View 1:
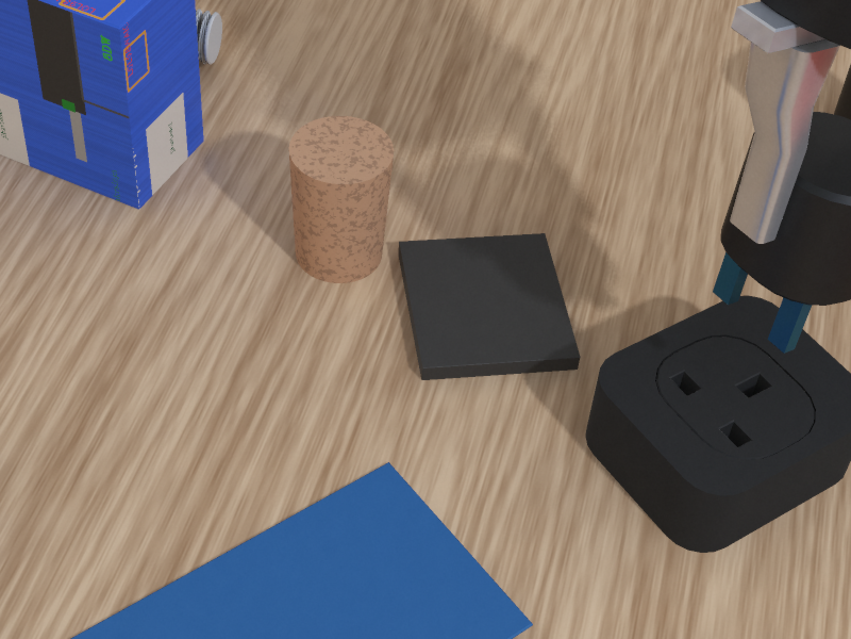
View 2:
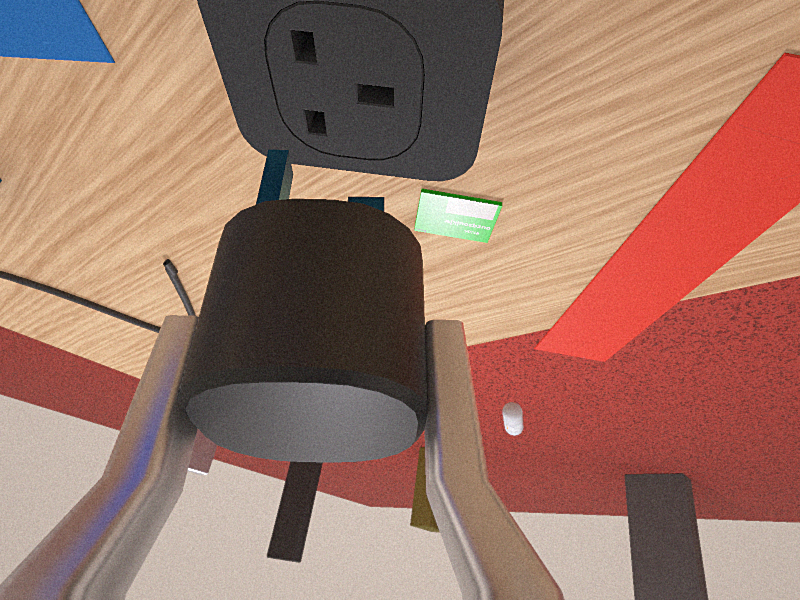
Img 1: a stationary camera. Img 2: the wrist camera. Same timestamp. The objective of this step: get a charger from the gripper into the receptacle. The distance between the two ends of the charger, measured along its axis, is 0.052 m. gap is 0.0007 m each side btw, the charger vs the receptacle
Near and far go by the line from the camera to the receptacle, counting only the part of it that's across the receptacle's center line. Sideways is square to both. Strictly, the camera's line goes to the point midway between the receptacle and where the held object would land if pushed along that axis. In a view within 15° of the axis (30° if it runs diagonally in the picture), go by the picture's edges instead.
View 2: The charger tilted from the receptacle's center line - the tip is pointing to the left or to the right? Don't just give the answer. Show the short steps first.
Tip at (332, 200)
50 mm back along its center line: (309, 417)
If it were straight, that would be at (270, 420)
The difference has a component of 34.9 px to the right
At about 6.0 px/mm, that's 34.9 / 6.0 = 5.8 mm
Its tail end leans asin(5.8 / 50) = 7° that way, so its tip points to the left
=> left
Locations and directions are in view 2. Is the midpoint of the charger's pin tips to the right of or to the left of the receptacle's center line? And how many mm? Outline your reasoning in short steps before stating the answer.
Tip at (332, 200), receptacle at (346, 92)
Gap along the axis ≈ 34.6 mm
Pushed straight in, it lands at (361, 99)
Its miss has a component of 16.6 px to the right
Scale that way ≈ 4.0 px/mm
Offset = 16.6 / 4.0 = 4.2 mm
=> right, 4.2 mm
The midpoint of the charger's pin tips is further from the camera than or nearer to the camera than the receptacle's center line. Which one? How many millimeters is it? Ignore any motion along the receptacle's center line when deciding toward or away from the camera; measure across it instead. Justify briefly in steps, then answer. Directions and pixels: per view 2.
View 2: tip at (332, 200), receptacle at (346, 92)
View 1: tip at (776, 312), receptacle at (735, 395)
Let g be the gap along the axis, d the offset away from view 2's camera, and s the offset to the right in view 2
s ≈ 4.1 mm
In view 2 it looks 22.1 mm out along the axis: 0.63 g + 0.77 d - 0.02 s = 22.1
In view 1 it looks 25.1 mm out along the axis: 0.68 g - 0.58 d + 0.45 s = 25.1
Solving: g = 34.6 mm, d = 0.5 mm
=> further, 0.5 mm
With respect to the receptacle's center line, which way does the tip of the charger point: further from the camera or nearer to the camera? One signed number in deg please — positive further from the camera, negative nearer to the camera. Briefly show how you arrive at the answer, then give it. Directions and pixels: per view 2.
If it were straight, the charger would be seen about 51° from end-on
It's seen about 45° from end-on
Its tail end leans 51 - 45 = 6° nearer to the camera, so its tip points further from the camera
=> 6
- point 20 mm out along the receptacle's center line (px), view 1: (750, 349)
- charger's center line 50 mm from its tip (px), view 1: (834, 159)
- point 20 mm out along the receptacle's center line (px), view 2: (329, 147)
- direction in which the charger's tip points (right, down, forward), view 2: [0.00, -0.83, 0.56]
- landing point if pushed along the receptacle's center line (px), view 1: (748, 393)
